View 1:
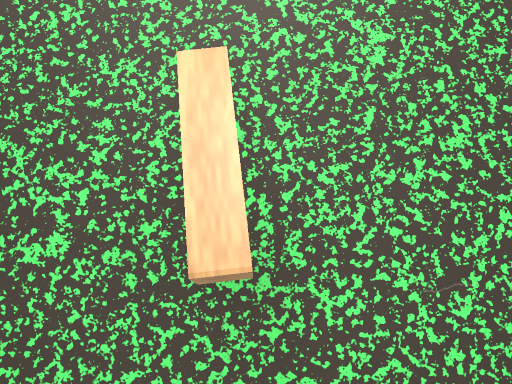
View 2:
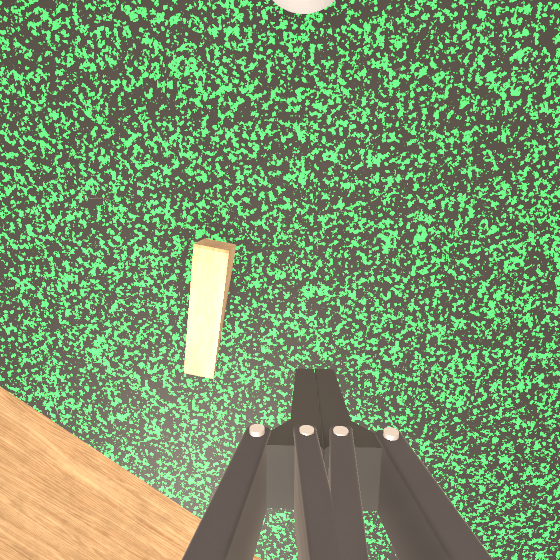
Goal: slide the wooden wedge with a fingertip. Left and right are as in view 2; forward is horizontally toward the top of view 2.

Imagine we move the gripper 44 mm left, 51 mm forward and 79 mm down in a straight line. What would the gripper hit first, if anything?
Nothing
